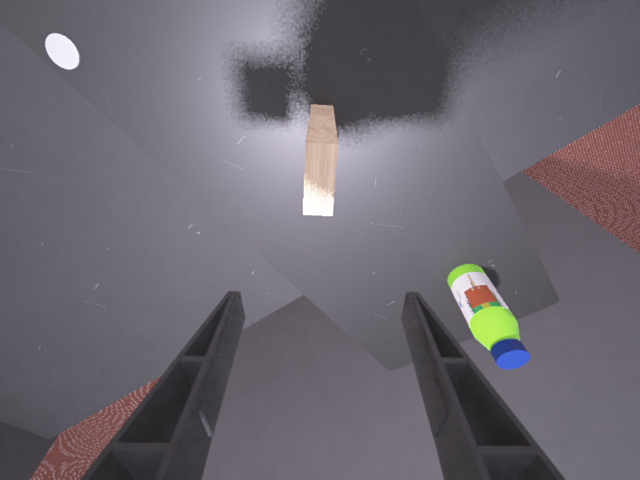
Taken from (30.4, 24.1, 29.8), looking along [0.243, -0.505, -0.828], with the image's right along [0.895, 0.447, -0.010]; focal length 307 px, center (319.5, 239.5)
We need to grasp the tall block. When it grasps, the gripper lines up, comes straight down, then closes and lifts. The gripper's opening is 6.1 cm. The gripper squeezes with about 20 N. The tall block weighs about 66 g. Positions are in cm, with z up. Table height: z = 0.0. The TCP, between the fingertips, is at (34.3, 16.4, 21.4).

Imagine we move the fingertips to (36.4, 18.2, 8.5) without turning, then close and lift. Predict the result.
A finger hits the tall block on the way in.

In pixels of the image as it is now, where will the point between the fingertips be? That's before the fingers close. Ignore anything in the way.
(360, 166)

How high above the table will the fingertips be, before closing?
8.5 cm
